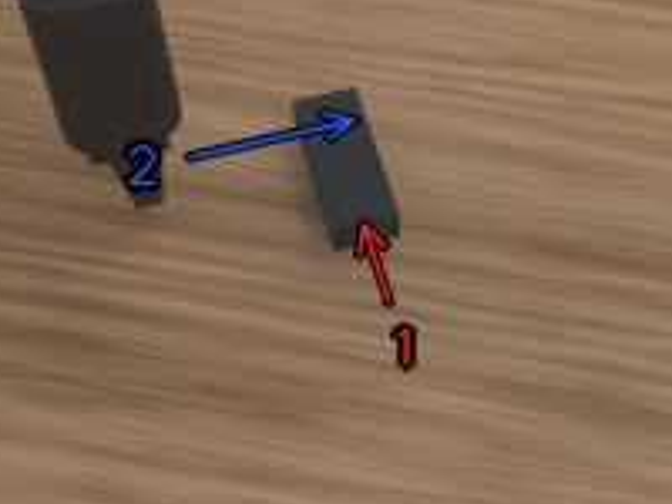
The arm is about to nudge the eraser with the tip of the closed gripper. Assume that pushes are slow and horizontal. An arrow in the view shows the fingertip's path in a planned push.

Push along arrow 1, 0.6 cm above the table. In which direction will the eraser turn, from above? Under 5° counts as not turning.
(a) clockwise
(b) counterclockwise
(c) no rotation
c
